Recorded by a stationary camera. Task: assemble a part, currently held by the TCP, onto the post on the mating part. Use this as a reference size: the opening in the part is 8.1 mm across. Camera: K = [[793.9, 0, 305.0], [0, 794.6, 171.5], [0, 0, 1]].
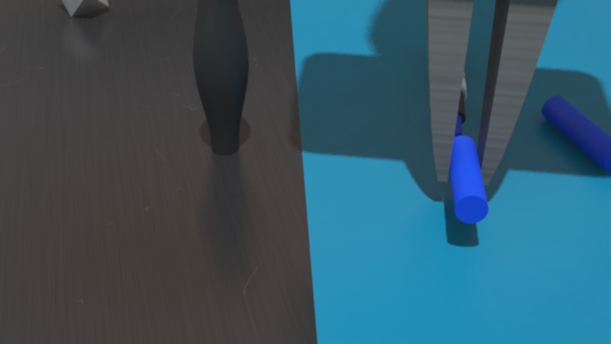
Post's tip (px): (458, 135)
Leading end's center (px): (461, 148)
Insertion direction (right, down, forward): [0.10, -0.59, 0.80]
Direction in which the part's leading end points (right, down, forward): [0.09, -0.51, 0.86]
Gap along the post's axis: 11.3 mm
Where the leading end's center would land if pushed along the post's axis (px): (459, 130)
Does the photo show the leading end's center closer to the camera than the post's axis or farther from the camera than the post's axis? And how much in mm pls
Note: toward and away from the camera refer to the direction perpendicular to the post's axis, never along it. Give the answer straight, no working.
Closer, 2.1 mm
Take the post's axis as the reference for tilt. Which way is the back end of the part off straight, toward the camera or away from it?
Toward the camera, by 6°.
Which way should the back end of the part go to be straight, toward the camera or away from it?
Away from the camera, by 6°.
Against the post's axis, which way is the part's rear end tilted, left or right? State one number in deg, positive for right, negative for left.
2
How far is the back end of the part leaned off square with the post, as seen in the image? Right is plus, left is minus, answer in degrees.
2°
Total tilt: 6°
